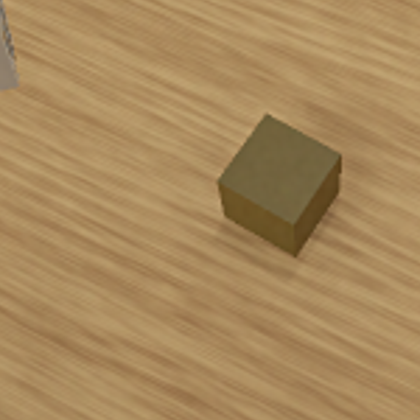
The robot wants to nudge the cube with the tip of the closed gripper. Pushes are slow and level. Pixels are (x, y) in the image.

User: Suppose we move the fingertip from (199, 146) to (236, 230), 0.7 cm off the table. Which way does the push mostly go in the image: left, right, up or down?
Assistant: down

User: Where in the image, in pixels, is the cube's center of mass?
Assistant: (281, 186)

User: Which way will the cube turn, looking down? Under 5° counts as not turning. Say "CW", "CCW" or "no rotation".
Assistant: CCW
